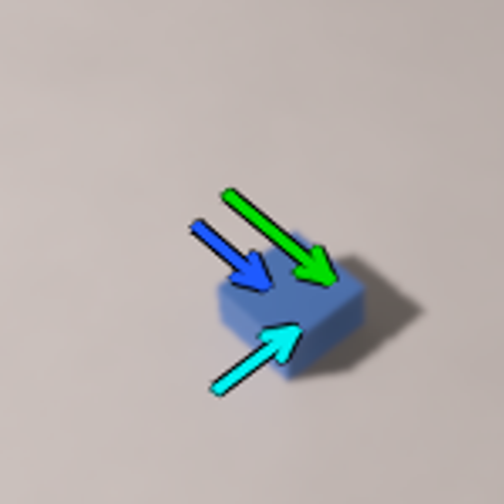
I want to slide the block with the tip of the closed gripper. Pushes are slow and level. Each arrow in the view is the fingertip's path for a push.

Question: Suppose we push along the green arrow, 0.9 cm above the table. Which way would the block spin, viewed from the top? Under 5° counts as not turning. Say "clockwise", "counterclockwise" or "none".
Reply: clockwise
